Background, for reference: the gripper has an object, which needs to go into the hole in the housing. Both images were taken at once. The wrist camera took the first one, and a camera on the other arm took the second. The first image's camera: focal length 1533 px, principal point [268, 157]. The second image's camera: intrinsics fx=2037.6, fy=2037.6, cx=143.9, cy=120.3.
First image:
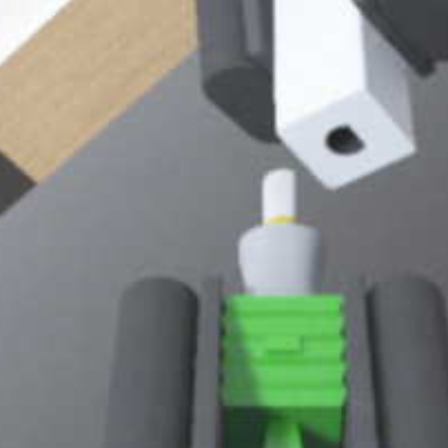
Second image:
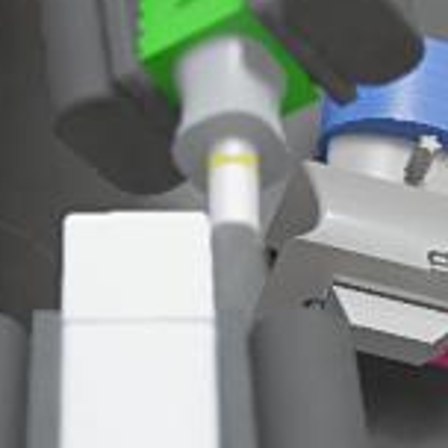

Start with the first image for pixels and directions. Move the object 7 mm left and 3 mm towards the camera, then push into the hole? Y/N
No. That move goes the wrong way. Swing the object's tail end 2° towards the camera, pivoting on its tip. Twist it 33° counterclockwise, as seen from its tail end. Shift the object 7 mm right and 3 mm towards the camera. Then slide it straight in.
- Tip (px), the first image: [283, 182]
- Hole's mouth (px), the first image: [346, 140]
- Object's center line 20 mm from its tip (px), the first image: [283, 337]
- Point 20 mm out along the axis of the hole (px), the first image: [355, 287]
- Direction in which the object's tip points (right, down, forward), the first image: [0.01, -0.74, 0.68]
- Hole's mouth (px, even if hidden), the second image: [136, 264]
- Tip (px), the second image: [233, 236]
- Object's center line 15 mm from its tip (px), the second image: [231, 114]
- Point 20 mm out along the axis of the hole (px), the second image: [134, 95]
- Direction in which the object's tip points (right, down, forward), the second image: [-0.02, 0.64, -0.77]
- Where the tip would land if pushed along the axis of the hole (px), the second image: [234, 258]
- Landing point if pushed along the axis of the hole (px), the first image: [282, 165]
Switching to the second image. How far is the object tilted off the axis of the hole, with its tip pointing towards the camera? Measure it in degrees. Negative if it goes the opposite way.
2
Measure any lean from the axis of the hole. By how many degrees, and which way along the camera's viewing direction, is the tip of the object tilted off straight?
2° toward the camera
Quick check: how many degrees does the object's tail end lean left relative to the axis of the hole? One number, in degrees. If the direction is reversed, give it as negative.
-2
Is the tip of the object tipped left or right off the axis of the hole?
Left
